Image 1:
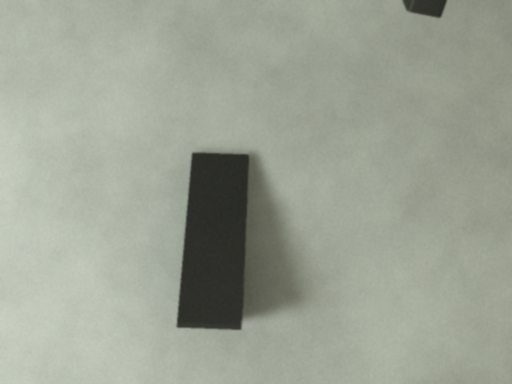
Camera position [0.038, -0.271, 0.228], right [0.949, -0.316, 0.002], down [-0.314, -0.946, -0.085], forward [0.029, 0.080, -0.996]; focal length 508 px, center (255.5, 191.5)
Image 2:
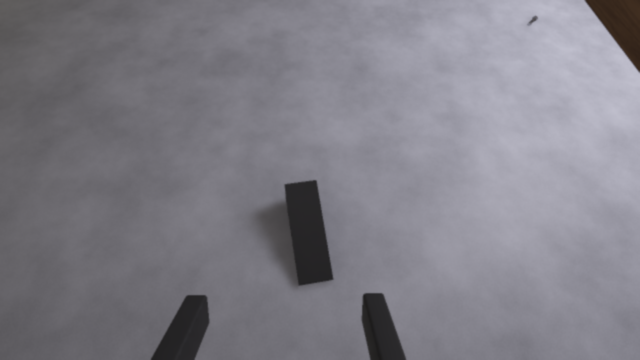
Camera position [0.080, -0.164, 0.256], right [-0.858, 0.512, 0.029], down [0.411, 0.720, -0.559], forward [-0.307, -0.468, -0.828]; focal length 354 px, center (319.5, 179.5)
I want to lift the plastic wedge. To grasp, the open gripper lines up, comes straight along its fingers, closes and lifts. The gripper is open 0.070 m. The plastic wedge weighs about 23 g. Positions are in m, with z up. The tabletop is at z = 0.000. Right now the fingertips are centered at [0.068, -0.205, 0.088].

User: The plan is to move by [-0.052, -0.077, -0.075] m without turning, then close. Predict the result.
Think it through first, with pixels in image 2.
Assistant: Open fingertips: [258, 211] and [348, 211]
Their height above the table: 0.013 m
Way in: clear.
The fingers overlap it by 0.012 m from their tips.
Width at the pads: 0.027 m
Once gripped, the pads press on it about 5° from head-on.
Weight: about 23 g
Center of mass: [305, 221]
The pads can hold that.
Answer: It's held firmly, and lifts cleanly.

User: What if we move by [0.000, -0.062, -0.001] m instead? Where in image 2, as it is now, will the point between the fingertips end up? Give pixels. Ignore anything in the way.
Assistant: [232, 206]

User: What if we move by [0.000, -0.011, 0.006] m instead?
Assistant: [274, 284]

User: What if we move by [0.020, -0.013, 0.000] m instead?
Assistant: [232, 306]

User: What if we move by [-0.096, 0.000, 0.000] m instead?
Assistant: [443, 216]
